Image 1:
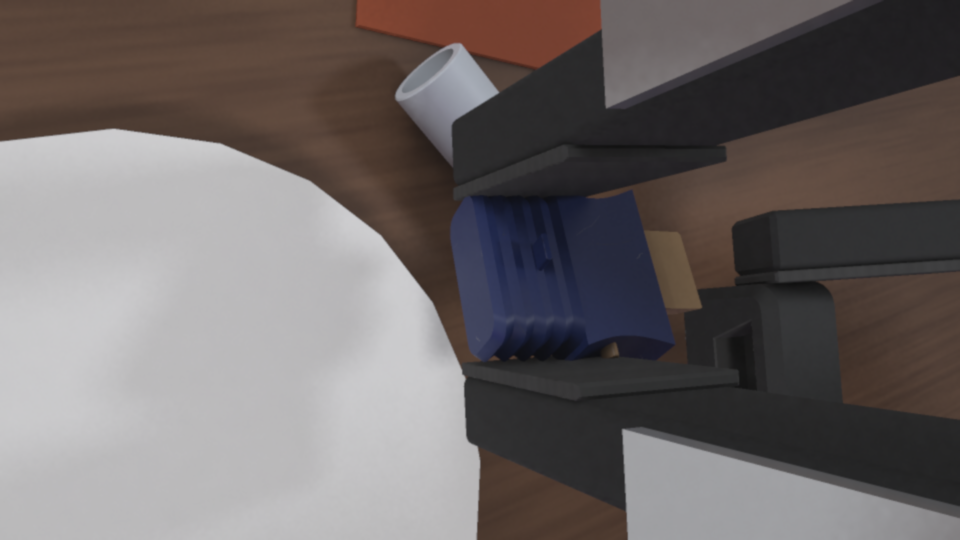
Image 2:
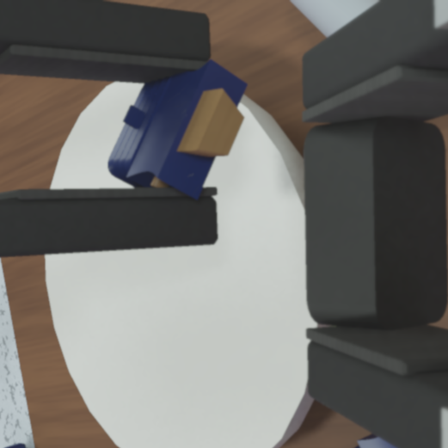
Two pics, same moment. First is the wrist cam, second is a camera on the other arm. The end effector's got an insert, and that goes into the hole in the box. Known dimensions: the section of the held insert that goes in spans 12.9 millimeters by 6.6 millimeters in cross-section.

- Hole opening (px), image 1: (734, 366)
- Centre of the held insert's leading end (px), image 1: (680, 280)
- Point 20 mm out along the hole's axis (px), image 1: (647, 377)
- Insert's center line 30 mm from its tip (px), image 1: (497, 274)
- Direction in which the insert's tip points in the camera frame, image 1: [0.93, 0.03, 0.38]
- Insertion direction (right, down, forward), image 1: [0.83, -0.03, 0.55]
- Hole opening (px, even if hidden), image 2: (328, 204)
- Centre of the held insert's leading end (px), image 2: (224, 127)
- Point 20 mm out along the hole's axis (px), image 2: (250, 208)
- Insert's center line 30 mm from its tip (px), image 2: (152, 133)
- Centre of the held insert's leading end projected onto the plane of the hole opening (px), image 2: (298, 117)
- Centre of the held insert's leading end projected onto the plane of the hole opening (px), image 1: (763, 276)
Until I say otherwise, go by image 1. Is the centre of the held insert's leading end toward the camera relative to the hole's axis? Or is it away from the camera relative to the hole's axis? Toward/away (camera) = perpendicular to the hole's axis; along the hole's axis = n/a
Toward
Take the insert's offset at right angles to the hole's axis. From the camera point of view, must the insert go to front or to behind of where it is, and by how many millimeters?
To behind, 8.0 mm
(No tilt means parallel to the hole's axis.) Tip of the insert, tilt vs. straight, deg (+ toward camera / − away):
11°
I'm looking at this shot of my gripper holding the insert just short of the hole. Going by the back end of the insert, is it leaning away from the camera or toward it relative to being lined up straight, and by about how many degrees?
Away from the camera, 11°
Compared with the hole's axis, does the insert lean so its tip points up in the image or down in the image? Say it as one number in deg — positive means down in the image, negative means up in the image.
5
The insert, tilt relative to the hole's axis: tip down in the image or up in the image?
Down
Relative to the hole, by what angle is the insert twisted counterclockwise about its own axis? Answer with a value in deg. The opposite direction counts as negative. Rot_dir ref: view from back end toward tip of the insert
25
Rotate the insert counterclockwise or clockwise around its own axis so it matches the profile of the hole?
Clockwise
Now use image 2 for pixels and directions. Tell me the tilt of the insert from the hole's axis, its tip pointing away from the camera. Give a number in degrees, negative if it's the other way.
-12
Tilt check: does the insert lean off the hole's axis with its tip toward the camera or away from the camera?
Toward
